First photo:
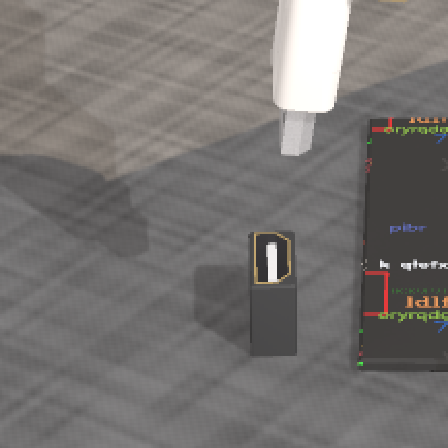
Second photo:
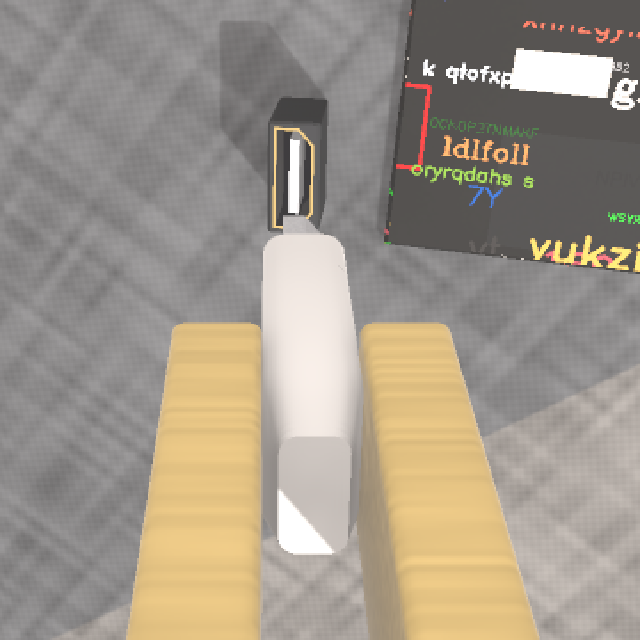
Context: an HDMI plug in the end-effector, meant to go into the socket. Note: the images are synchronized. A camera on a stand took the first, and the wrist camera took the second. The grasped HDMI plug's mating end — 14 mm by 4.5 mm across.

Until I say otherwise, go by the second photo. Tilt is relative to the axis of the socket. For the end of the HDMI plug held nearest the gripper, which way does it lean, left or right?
right
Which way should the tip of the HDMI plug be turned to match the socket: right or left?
Right
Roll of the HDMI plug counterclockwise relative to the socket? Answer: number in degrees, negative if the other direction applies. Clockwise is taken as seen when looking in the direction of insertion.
0
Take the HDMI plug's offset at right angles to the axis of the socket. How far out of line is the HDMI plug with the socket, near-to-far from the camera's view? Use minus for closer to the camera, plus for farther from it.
+2 mm
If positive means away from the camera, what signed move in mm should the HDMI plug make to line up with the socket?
-2 mm
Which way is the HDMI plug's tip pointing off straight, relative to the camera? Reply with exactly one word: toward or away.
toward
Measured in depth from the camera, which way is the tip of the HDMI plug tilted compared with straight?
Toward the camera
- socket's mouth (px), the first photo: (272, 257)
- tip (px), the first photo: (294, 131)
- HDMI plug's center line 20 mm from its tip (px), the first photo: (312, 16)
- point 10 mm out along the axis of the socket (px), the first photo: (271, 202)
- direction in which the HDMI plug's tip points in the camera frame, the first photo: [-0.05, 0.75, 0.66]
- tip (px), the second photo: (300, 266)
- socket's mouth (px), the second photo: (293, 179)
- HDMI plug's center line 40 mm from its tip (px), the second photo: (313, 484)
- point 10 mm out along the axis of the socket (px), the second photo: (284, 203)
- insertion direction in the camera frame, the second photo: [0.14, -0.32, 0.94]
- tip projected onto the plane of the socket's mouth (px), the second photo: (318, 198)
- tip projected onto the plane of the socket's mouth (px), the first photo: (295, 266)
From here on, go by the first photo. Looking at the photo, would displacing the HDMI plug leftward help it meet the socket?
Yes
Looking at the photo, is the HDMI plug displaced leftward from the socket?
No
